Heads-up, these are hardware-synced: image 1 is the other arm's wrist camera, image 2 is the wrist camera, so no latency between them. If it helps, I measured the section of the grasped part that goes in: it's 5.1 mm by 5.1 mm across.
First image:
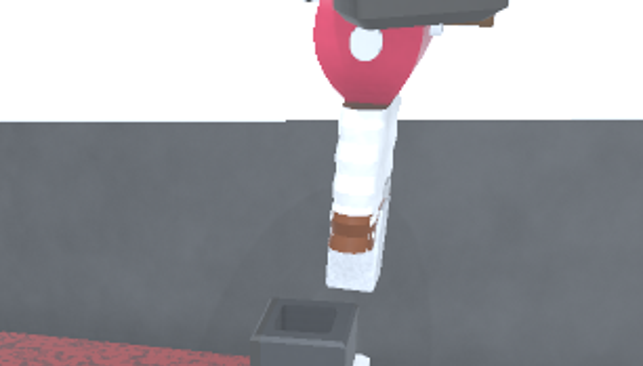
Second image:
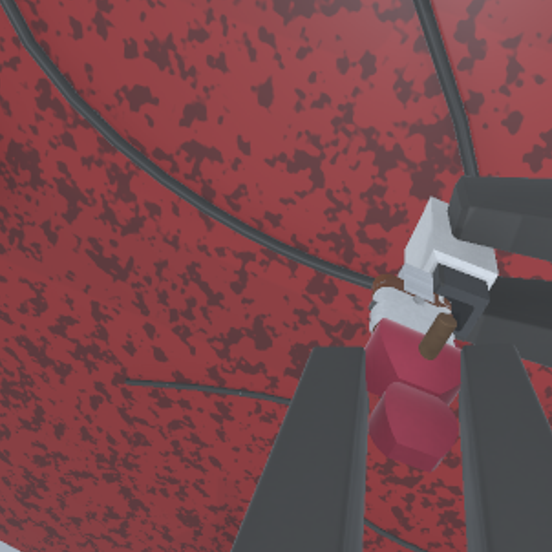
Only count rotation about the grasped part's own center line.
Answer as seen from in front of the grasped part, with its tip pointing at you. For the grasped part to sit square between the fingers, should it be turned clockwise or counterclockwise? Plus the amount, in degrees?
clockwise, 27°

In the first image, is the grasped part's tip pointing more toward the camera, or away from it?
away

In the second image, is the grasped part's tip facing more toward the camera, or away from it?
away

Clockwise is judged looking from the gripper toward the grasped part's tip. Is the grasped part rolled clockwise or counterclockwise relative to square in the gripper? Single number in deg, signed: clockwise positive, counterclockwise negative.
27
